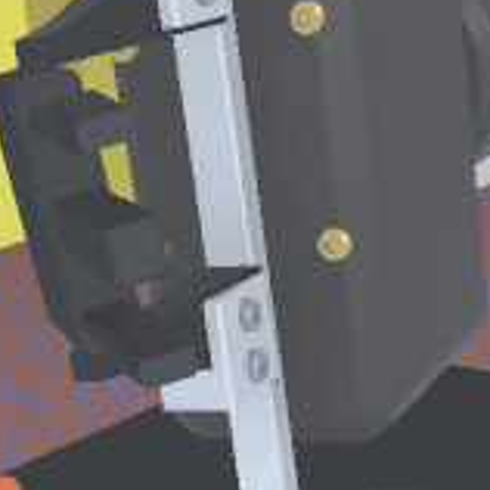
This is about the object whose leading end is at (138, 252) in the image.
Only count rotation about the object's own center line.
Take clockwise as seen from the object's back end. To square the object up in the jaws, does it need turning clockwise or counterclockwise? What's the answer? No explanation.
Counterclockwise
